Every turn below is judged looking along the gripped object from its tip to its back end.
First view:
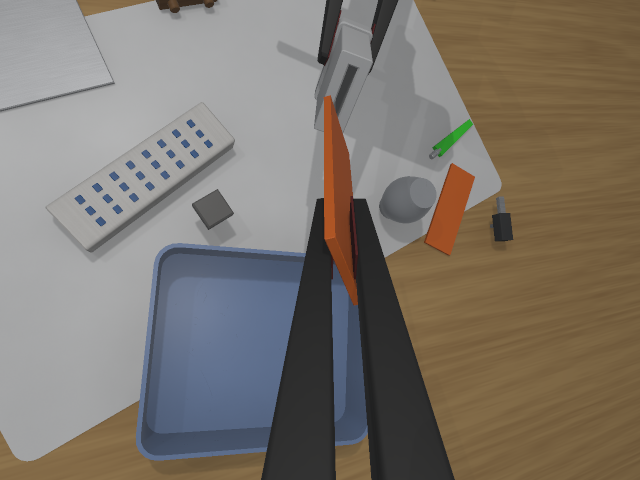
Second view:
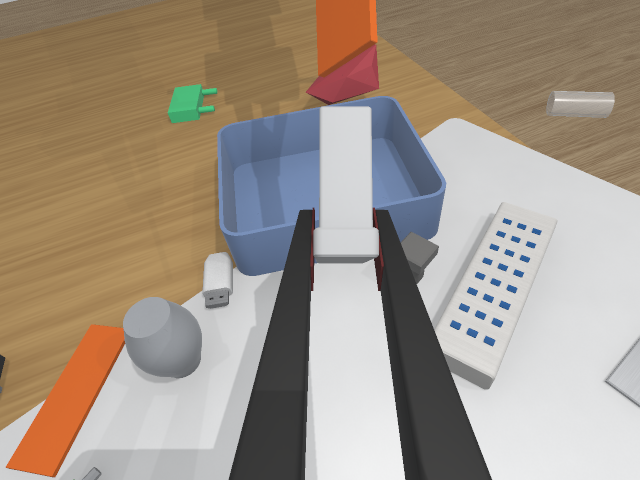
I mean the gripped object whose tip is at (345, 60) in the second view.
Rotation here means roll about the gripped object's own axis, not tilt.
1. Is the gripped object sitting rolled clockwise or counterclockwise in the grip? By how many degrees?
18 degrees clockwise
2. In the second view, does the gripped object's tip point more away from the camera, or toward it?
toward
